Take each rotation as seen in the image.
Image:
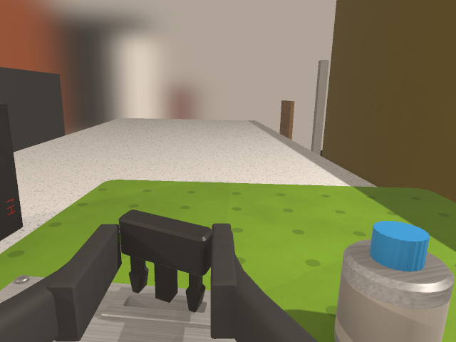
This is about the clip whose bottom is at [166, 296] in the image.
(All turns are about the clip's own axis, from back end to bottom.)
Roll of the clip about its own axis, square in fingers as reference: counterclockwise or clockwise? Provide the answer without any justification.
clockwise
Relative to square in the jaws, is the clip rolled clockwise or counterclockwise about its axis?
clockwise
